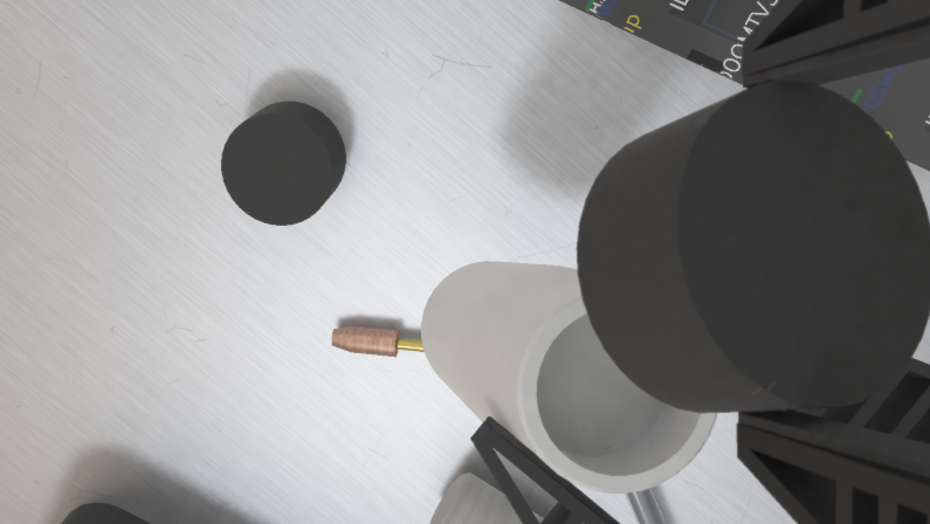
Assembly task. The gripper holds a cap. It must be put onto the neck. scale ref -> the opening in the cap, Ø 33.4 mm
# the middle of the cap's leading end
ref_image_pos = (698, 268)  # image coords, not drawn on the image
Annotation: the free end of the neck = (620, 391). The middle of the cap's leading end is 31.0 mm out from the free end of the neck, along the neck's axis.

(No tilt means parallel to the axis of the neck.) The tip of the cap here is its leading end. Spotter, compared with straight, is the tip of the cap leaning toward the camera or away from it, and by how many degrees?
Toward the camera, 16°
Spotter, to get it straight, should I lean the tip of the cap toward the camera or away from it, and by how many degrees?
Away from the camera, 16°
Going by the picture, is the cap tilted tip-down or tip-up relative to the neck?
tip-down
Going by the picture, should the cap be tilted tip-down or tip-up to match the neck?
tip-up
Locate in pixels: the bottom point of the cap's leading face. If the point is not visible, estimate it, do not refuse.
(684, 410)
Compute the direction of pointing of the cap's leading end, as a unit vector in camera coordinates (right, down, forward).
[-0.38, 0.14, 0.91]
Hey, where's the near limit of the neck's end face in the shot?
(525, 367)
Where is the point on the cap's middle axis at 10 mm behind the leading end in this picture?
(753, 255)
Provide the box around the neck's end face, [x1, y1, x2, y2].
[522, 291, 718, 490]
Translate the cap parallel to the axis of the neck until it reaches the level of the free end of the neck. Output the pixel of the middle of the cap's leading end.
(627, 264)
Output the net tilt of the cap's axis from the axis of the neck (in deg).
21
